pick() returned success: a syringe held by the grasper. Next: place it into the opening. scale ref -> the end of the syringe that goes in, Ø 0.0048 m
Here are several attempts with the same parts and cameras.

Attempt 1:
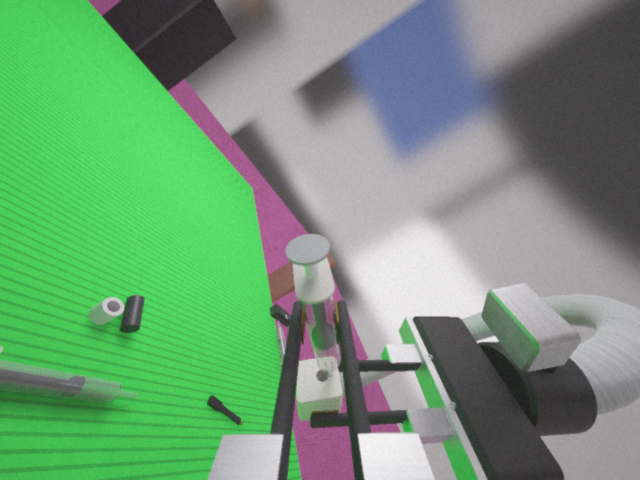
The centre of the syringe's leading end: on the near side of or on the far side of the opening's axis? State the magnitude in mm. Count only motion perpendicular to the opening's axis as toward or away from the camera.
Far side, 0.9 mm
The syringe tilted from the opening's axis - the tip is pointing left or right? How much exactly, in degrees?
Right, 6°
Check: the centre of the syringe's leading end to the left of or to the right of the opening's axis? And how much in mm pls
Right, 5.7 mm
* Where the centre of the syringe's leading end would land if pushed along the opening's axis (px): [330, 374]
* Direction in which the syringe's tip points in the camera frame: [0.11, 0.78, 0.61]

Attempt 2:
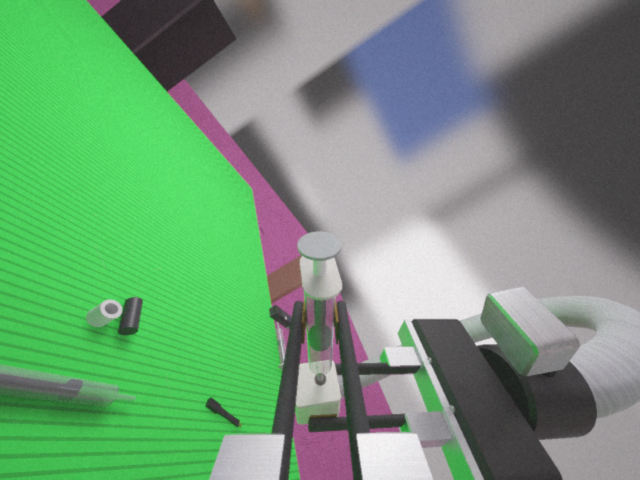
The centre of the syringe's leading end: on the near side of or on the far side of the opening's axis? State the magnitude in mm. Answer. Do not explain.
0.0 mm
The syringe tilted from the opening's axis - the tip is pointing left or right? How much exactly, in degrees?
0°
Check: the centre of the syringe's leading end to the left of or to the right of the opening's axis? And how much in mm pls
0.0 mm
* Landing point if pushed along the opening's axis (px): [320, 379]
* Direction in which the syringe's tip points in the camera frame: [0.00, 0.81, 0.58]

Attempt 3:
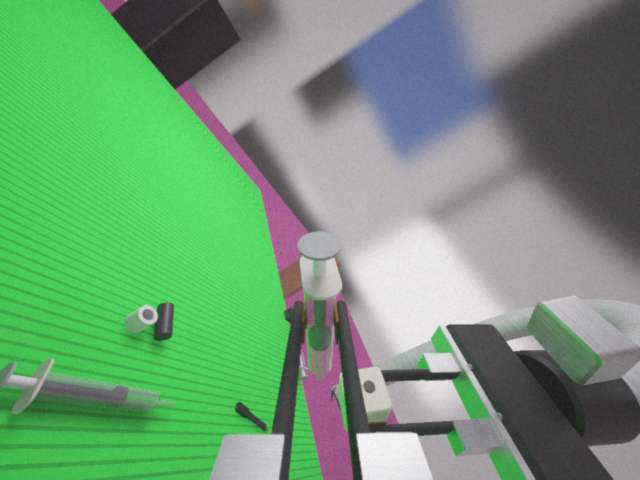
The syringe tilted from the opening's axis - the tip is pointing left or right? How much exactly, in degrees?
0°
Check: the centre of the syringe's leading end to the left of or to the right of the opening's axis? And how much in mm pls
Left, 33.0 mm
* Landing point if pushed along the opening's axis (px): [320, 382]
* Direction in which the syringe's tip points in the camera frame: [0.00, 0.81, 0.58]

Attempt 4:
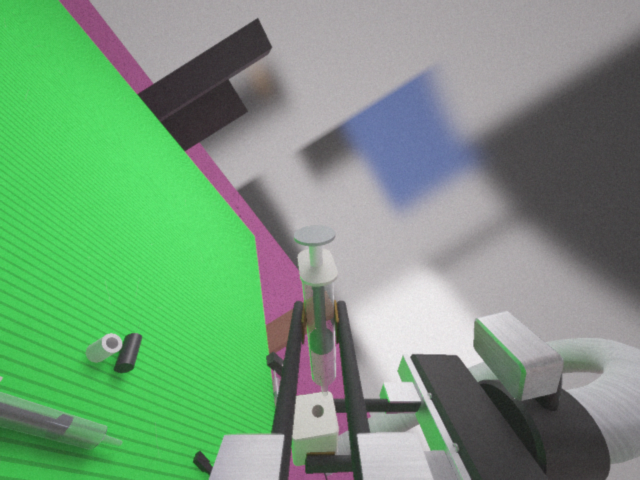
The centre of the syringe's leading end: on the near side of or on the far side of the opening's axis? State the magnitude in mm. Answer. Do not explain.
Far side, 0.2 mm
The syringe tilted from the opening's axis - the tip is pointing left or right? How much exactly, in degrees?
Right, 3°
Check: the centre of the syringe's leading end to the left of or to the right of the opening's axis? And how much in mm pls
Right, 4.7 mm
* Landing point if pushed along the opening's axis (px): [325, 410]
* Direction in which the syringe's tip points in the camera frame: [0.05, 0.89, 0.45]

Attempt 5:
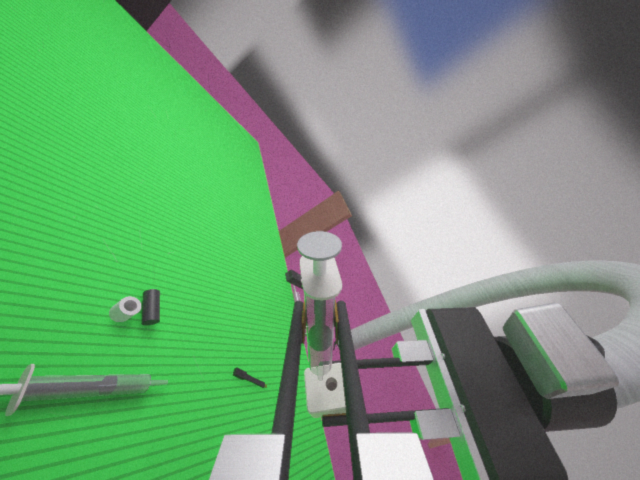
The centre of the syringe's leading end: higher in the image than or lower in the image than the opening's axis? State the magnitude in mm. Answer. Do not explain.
Higher, 1.9 mm
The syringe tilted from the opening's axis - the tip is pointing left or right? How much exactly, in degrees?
Left, 4°
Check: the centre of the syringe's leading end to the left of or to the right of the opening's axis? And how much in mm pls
Left, 7.0 mm
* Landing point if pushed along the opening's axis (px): [321, 380]
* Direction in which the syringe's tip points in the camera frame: [0.00, 0.81, 0.58]
